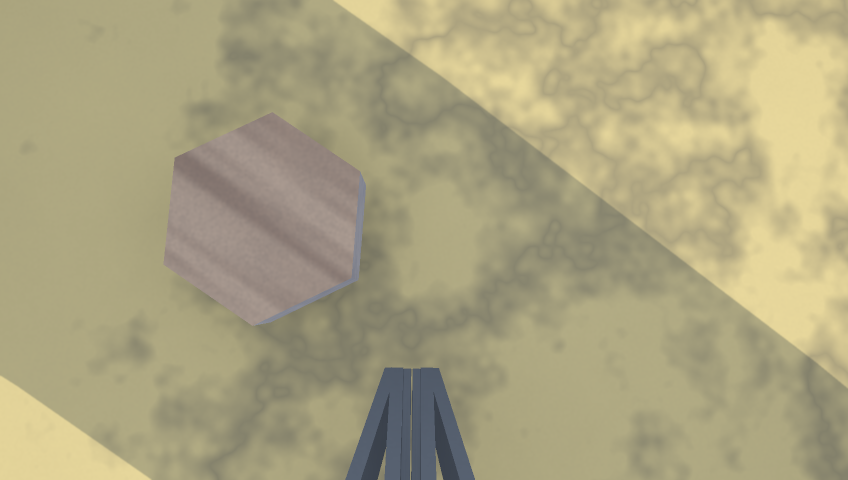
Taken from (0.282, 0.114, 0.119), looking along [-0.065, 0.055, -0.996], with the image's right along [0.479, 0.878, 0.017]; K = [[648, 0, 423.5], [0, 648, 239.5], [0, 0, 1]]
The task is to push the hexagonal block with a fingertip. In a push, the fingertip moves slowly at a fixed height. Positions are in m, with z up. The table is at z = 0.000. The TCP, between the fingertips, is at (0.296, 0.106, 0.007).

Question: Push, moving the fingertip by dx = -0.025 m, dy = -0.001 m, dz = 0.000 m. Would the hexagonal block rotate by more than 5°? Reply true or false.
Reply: true

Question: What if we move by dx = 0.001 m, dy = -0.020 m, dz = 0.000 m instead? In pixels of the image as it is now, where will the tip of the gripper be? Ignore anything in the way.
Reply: (311, 447)

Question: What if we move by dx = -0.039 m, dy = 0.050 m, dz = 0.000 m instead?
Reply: (554, 51)

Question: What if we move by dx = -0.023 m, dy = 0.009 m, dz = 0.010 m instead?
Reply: (392, 238)

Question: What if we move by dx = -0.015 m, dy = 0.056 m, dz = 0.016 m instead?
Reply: (686, 132)

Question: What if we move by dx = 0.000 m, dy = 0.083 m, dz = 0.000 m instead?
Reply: (821, 159)
